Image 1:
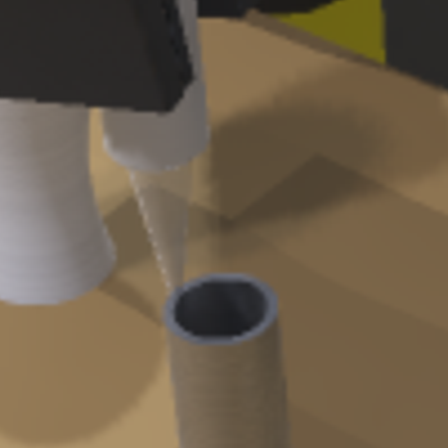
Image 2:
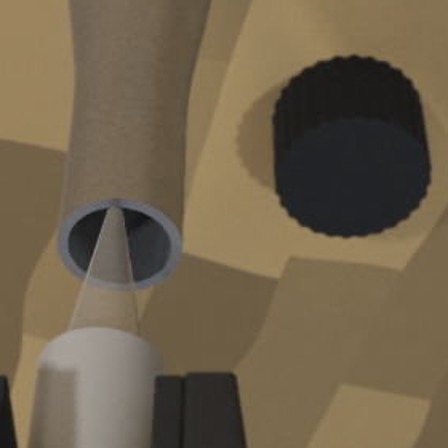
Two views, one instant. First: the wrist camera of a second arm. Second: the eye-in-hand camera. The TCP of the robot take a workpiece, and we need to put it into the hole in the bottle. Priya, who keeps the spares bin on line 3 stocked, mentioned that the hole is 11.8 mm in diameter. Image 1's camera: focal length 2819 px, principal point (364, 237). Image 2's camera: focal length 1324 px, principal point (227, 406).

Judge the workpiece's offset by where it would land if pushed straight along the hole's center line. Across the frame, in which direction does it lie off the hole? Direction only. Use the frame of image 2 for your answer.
left

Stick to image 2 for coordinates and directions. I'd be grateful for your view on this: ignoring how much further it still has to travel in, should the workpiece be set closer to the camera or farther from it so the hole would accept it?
farther
